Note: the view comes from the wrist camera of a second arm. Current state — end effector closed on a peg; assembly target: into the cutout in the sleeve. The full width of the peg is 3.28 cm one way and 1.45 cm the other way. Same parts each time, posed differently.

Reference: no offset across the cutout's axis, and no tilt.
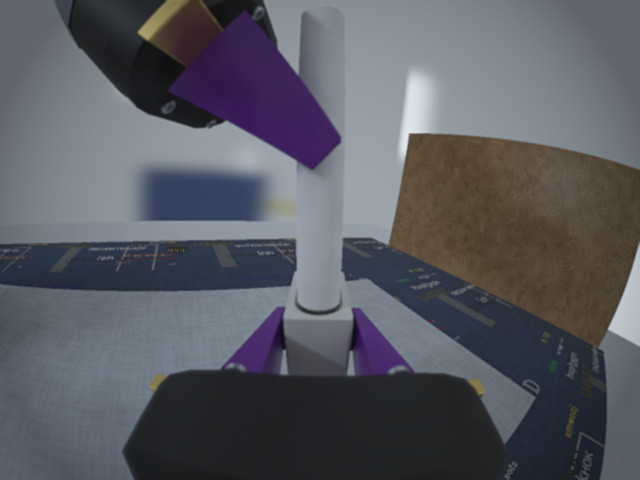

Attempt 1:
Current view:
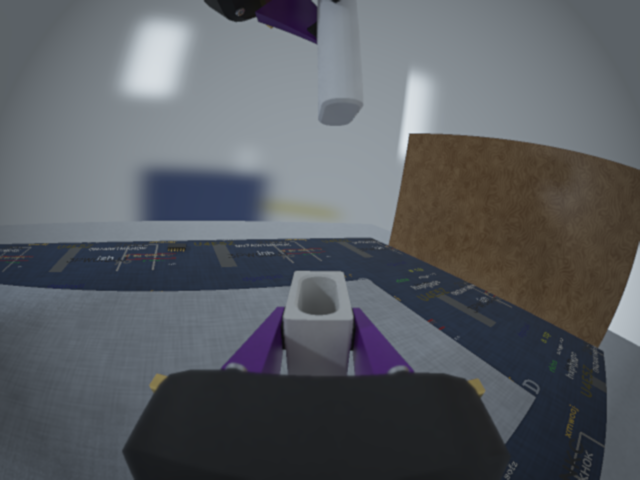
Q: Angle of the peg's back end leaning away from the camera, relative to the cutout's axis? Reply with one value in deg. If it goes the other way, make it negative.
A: +4

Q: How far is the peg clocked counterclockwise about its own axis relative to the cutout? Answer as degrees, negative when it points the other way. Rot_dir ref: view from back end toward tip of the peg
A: +4

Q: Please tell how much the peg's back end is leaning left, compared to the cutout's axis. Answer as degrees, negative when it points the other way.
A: +1

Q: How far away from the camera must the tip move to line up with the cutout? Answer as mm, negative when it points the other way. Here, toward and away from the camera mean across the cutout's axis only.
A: -10

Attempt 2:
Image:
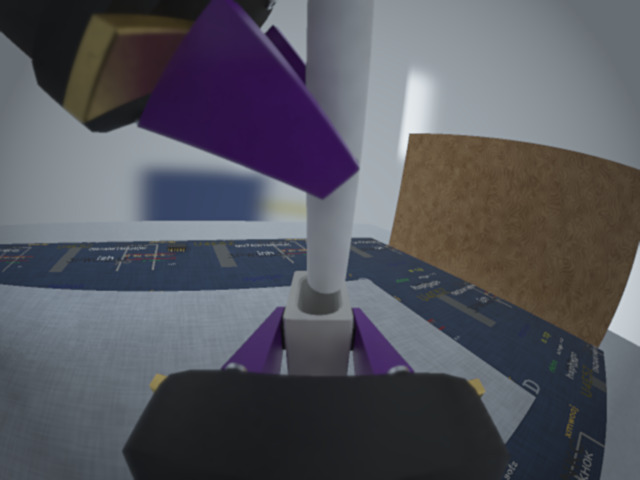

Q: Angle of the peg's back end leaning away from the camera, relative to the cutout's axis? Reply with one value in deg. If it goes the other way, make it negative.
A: -27

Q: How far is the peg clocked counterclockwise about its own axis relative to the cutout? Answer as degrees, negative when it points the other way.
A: 0

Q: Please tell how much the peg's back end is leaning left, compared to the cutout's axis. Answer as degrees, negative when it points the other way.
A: -1

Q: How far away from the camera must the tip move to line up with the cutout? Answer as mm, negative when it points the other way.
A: -12

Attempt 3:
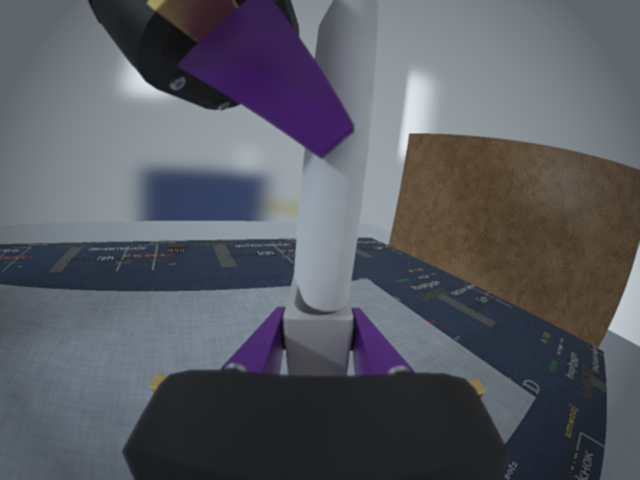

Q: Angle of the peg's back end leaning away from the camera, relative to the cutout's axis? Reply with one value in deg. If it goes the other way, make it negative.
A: -1

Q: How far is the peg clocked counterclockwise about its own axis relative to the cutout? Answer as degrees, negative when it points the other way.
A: +15

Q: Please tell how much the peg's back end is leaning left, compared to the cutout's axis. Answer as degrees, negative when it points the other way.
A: -5

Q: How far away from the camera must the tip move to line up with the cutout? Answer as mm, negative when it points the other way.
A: +5
